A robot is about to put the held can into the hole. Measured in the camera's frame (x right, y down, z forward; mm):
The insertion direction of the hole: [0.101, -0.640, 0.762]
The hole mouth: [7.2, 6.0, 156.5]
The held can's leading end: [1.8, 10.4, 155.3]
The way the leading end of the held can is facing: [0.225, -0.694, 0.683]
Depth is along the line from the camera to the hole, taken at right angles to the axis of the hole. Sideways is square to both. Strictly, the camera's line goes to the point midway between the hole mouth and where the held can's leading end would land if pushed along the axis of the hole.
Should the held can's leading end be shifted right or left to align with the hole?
Right

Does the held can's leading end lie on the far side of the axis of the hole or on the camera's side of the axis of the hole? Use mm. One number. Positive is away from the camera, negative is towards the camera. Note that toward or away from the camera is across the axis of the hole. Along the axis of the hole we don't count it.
2.9

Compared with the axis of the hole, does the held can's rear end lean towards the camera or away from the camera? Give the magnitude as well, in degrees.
Away, 6°

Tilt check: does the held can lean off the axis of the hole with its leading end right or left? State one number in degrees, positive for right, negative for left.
7
